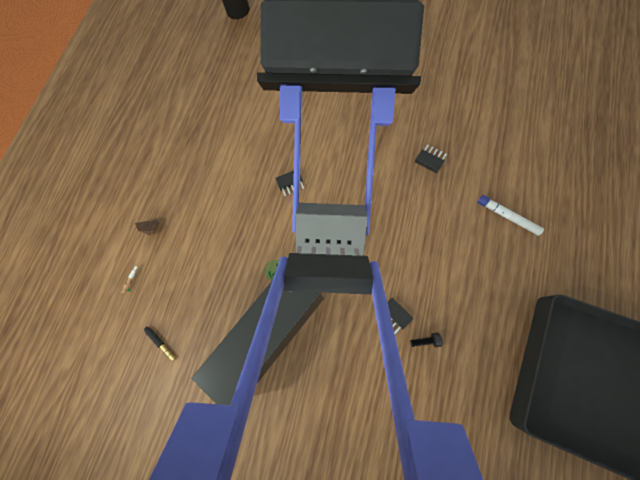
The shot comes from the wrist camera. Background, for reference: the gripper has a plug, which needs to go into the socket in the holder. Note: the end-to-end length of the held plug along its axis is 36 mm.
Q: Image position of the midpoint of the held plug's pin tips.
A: [328, 249]
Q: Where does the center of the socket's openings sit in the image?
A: [328, 241]
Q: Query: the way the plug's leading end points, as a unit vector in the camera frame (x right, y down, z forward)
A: [0.04, -0.45, 0.89]
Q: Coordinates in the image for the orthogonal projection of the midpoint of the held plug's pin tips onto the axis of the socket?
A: [327, 280]
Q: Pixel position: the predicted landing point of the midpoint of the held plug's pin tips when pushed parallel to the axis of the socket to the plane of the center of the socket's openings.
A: [329, 215]
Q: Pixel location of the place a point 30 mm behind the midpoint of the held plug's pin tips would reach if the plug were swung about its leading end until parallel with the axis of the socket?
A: [327, 278]
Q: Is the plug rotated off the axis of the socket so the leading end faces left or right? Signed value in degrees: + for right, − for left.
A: -1
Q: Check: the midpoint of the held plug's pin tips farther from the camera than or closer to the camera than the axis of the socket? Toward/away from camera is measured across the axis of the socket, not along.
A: closer
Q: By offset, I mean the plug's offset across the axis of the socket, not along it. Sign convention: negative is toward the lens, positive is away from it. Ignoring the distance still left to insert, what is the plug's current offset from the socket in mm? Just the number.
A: -21.2
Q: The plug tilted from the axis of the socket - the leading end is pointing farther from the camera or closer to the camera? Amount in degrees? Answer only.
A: 0°
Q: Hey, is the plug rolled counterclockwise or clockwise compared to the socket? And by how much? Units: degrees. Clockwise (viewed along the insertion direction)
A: 0°
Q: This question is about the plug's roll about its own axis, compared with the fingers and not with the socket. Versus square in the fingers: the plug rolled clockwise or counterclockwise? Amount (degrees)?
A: 0°
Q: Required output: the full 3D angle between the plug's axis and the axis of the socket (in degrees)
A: 1°
